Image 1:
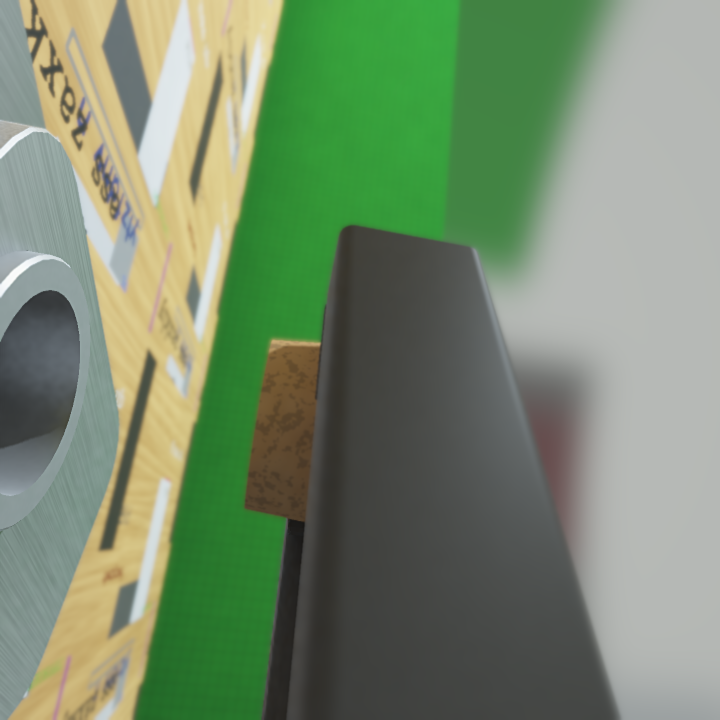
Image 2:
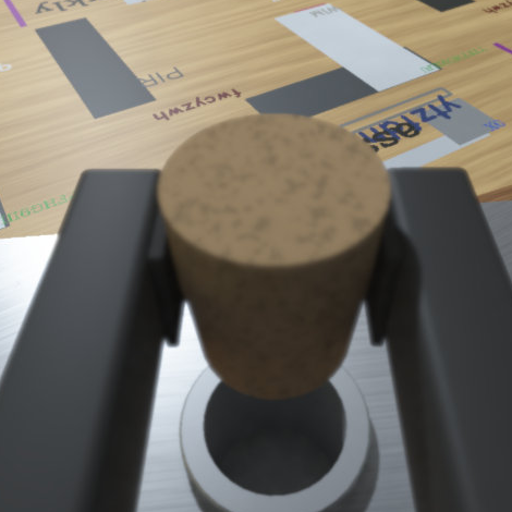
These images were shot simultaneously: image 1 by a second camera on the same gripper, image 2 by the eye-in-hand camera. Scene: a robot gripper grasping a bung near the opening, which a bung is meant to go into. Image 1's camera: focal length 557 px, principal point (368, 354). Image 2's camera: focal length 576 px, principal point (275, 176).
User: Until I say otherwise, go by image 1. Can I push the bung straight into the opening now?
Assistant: Yes. It's lined up and straight, so push it straight in.
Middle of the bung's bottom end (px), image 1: (259, 422)
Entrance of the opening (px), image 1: (38, 391)
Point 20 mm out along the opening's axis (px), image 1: (211, 414)
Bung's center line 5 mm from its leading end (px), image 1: (299, 427)
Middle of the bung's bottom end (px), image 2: (274, 328)
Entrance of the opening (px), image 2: (275, 419)
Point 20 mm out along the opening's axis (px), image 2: (274, 351)
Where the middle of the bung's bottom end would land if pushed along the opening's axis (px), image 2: (275, 420)
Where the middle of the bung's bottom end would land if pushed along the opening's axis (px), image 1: (38, 392)
